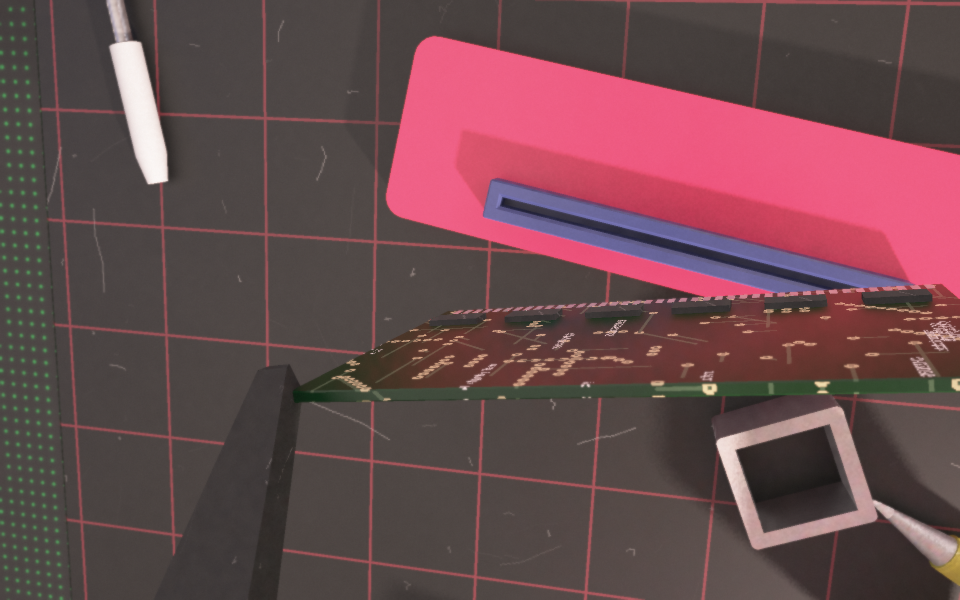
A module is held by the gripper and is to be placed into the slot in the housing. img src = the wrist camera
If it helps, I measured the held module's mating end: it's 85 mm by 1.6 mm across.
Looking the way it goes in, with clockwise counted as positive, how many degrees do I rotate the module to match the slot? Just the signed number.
+20
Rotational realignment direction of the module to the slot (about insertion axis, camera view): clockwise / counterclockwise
clockwise
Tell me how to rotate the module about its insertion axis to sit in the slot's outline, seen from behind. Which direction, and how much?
Clockwise, 20 degrees
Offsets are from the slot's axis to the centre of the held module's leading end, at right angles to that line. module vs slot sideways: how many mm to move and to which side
5 mm, right
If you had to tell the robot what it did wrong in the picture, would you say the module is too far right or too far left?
I'd say it's too far left.
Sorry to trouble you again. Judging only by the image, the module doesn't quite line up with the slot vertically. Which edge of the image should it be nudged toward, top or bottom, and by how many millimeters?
Top, 5 mm
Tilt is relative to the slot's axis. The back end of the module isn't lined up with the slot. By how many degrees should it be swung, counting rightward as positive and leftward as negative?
+8°
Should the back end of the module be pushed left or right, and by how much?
Right, 8°
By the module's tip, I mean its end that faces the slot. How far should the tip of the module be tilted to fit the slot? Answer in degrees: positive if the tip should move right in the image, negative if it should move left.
-8°
